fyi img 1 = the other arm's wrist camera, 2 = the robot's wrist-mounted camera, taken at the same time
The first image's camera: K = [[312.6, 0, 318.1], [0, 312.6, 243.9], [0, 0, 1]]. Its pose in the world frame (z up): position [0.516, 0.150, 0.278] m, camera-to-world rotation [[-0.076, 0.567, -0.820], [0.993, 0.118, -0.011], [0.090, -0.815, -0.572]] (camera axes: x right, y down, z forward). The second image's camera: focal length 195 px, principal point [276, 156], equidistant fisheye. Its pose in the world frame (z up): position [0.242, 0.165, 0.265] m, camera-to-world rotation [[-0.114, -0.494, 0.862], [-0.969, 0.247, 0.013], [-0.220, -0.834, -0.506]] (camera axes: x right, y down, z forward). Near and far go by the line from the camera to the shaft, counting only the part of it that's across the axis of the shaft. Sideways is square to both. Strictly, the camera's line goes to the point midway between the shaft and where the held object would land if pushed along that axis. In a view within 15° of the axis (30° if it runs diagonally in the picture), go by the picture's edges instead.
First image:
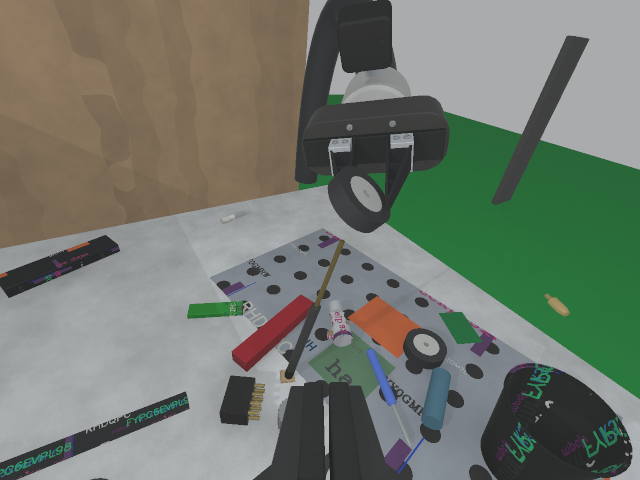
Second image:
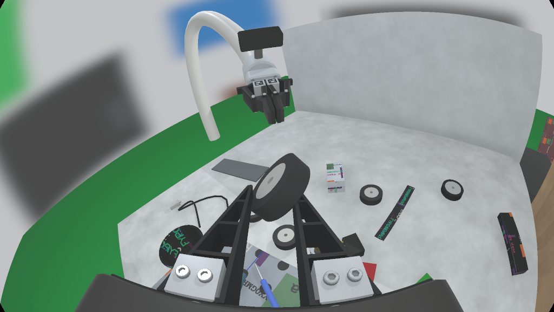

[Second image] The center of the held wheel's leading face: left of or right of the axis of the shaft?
right
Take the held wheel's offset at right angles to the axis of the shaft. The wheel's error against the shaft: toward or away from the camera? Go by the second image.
Toward
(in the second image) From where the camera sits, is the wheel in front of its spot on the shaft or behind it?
in front
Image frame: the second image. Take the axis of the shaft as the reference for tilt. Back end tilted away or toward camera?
away
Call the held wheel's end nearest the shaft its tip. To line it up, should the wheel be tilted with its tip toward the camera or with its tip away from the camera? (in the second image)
Tilt it 19° with its tip away from the camera.
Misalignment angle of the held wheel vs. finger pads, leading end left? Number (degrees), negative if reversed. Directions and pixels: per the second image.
-48
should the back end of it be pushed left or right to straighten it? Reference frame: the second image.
right
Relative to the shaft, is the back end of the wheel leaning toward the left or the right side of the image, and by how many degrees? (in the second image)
Toward the left side, 20 degrees
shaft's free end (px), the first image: [342, 240]
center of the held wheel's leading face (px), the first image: [352, 205]
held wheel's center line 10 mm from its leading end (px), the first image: [363, 196]
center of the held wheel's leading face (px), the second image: [285, 192]
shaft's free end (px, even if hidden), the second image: [296, 215]
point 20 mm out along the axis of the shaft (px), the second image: [286, 198]
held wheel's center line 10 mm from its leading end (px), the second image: [273, 183]
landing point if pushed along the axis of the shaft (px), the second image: [299, 216]
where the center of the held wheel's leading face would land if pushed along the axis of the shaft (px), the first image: [339, 238]
